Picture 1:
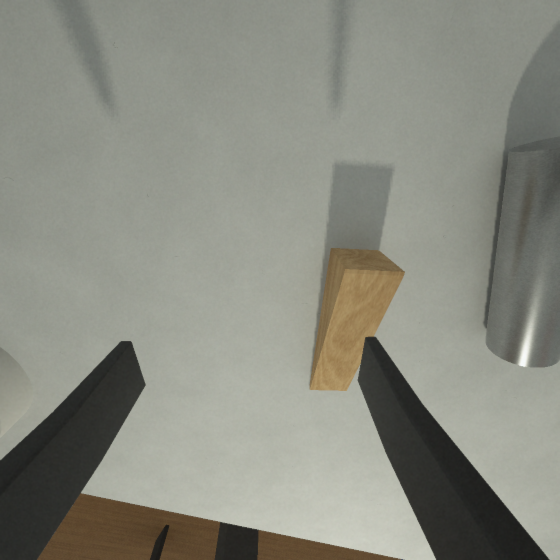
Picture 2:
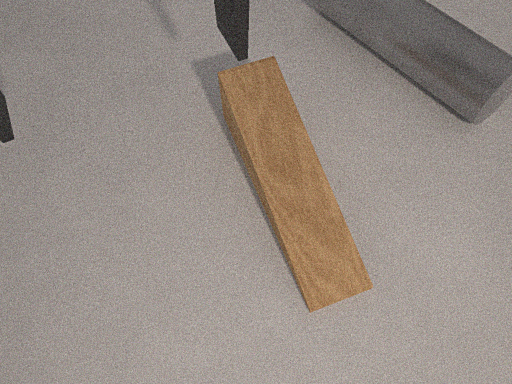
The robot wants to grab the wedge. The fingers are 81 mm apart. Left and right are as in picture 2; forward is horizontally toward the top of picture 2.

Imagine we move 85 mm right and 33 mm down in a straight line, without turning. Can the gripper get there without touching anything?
Yes
